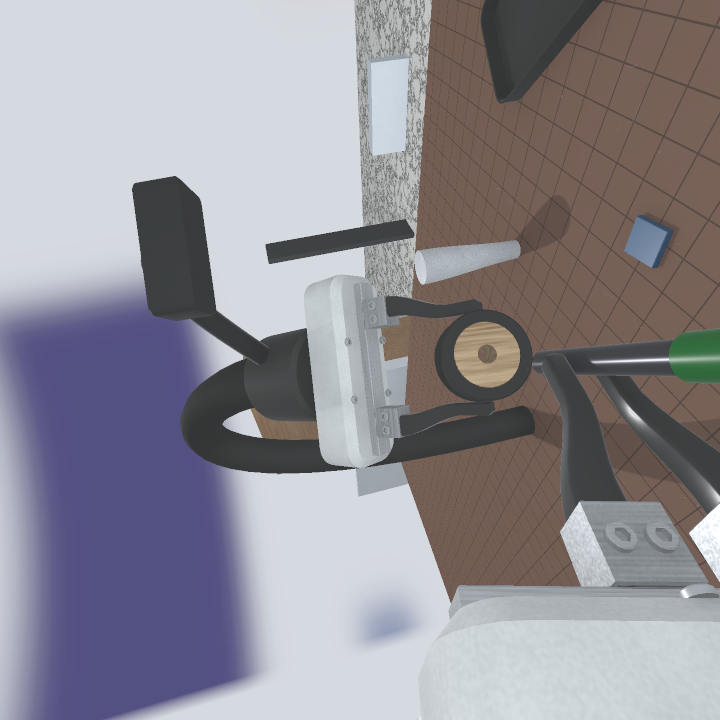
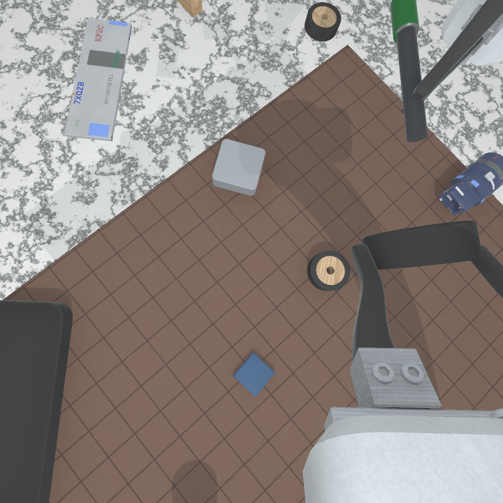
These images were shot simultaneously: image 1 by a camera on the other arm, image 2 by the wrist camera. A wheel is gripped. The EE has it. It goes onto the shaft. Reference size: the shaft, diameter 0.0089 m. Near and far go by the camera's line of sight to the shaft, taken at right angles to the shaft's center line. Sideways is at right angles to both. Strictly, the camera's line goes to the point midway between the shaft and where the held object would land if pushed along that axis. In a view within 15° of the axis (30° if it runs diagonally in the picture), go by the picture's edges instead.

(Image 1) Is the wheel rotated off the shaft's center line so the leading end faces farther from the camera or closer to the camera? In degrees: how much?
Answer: closer, 6°
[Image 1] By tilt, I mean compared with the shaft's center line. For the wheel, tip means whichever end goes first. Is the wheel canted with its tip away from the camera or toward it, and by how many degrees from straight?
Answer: Tip toward the camera, 6°
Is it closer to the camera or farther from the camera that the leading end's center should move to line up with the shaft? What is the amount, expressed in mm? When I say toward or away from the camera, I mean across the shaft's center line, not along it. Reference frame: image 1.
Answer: 0 mm
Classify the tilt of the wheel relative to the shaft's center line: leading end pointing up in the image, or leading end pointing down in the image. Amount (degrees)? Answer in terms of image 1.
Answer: up, 7°
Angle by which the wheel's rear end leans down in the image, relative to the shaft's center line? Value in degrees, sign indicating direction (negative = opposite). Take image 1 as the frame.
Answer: 7
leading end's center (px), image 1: [487, 354]
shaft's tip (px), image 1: [543, 362]
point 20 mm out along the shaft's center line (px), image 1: [514, 363]
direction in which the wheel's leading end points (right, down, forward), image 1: [0.02, -0.15, -0.99]
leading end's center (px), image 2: [414, 230]
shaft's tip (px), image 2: [416, 137]
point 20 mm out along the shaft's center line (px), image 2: [421, 176]
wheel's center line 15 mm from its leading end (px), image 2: [419, 263]
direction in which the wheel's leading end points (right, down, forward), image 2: [-0.12, -0.99, 0.08]
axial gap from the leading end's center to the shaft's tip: 45 mm
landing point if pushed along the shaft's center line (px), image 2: [405, 138]
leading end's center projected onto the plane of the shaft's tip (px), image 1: [543, 348]
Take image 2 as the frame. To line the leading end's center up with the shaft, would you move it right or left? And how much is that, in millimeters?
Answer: right, 5 mm
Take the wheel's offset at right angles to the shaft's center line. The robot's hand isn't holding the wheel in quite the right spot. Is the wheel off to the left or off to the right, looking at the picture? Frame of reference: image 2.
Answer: It's off to the left.
